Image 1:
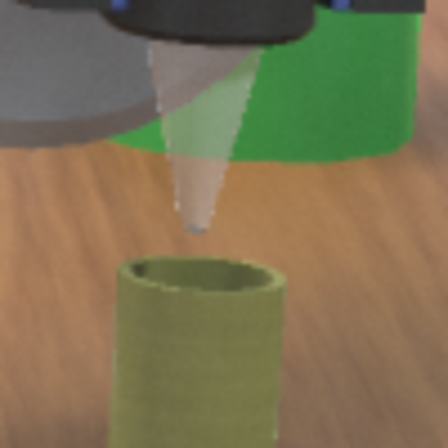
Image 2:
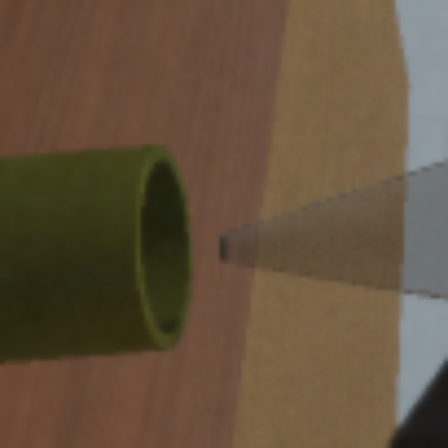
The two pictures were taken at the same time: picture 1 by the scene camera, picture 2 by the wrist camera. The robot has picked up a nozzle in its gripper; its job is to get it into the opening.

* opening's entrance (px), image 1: (202, 273)
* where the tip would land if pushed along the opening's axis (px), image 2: (169, 252)
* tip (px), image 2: (222, 248)
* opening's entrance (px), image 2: (165, 246)
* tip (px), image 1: (194, 229)

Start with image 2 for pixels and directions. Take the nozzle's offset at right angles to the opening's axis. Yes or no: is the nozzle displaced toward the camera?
No

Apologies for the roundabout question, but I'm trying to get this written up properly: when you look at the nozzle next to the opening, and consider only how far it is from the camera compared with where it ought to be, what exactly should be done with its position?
Move it closer to the camera
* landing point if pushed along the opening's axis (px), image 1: (191, 273)
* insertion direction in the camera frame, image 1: [-0.08, 0.92, 0.38]
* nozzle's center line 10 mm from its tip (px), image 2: (348, 238)
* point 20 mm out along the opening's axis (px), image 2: (418, 227)
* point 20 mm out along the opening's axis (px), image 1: (214, 63)
